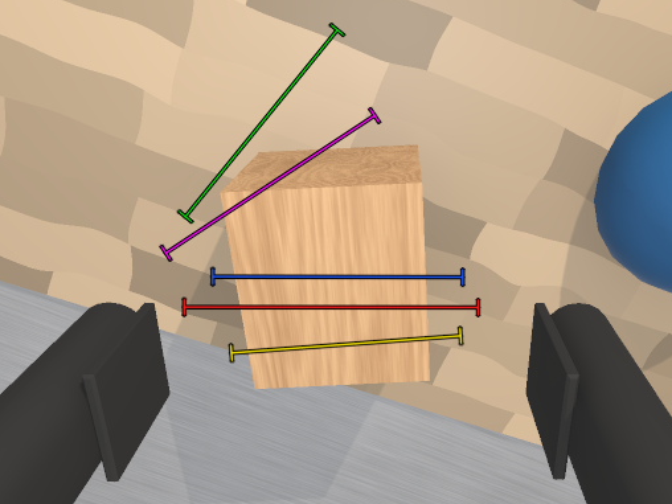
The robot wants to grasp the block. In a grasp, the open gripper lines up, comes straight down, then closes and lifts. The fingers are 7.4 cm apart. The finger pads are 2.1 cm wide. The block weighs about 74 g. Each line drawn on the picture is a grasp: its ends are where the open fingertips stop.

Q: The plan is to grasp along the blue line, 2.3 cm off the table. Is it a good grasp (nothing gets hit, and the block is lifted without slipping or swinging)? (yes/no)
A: yes
